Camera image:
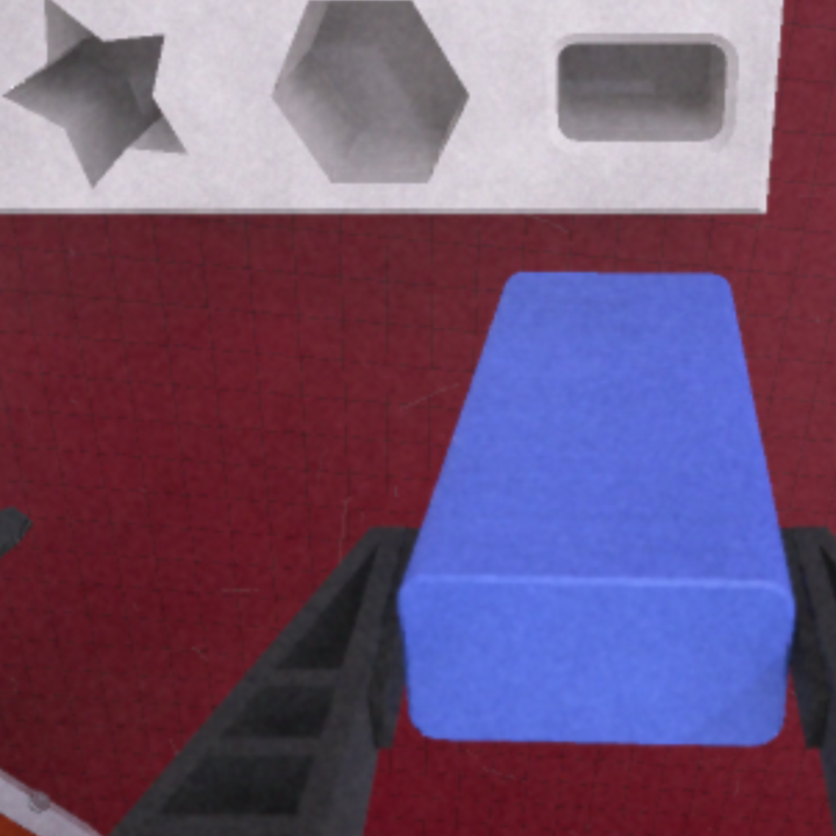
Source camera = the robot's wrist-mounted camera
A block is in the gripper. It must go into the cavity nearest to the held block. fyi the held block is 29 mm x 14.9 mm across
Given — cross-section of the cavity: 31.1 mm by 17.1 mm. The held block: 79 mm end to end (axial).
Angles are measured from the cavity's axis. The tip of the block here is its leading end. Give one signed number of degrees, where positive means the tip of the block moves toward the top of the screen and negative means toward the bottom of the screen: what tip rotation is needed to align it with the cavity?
5

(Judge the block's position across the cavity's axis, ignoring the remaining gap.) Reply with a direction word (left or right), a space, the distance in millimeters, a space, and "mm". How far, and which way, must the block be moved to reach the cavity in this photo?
right 5.4 mm

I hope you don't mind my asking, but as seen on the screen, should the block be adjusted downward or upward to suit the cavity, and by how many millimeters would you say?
Upward, 7.9 mm

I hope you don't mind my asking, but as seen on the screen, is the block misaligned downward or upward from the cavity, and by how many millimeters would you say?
Downward, 7.9 mm

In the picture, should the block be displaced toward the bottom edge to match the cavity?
No

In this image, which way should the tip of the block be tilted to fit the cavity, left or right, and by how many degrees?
Left, 2 degrees

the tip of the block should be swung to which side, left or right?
left
